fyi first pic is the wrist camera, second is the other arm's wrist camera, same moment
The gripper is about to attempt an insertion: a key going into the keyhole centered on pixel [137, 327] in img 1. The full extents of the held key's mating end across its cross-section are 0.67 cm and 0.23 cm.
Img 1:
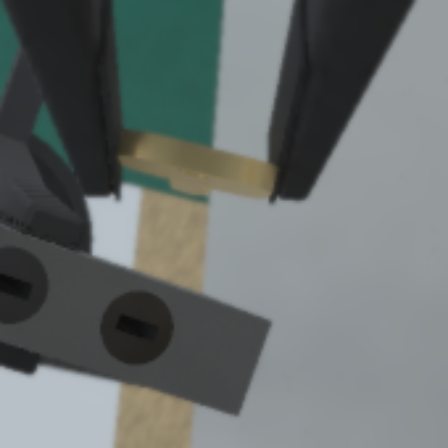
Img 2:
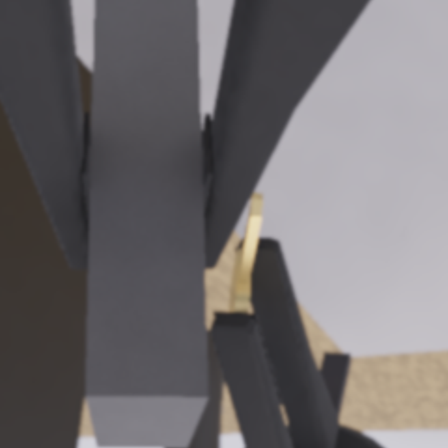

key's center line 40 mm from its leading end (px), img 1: (196, 164)
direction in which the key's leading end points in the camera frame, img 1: [0.01, -0.02, 1.00]
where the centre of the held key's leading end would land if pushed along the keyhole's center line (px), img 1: (190, 187)
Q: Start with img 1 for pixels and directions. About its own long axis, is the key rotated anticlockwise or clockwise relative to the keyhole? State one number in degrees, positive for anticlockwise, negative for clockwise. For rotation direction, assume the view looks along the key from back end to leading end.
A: 6
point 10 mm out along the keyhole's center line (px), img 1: (152, 337)
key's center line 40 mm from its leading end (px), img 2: (237, 304)
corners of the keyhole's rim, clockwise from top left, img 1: (120, 313), (159, 326), (153, 342), (114, 329)
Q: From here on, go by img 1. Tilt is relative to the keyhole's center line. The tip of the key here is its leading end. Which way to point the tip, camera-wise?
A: Toward the camera.
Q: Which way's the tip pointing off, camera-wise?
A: Away from the camera.
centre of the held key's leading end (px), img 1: (191, 187)
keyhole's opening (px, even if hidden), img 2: (143, 195)
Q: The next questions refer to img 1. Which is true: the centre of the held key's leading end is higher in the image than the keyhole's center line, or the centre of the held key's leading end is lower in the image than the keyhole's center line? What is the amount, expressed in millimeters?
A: higher, 25.2 mm
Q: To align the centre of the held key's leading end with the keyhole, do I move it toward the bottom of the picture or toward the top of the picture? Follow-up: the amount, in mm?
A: down, 25.2 mm
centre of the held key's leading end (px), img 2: (258, 196)
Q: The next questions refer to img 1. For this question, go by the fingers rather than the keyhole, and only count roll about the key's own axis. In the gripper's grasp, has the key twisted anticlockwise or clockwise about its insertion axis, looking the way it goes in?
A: Clockwise
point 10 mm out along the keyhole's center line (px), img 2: (142, 216)
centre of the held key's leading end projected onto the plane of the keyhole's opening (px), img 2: (259, 193)
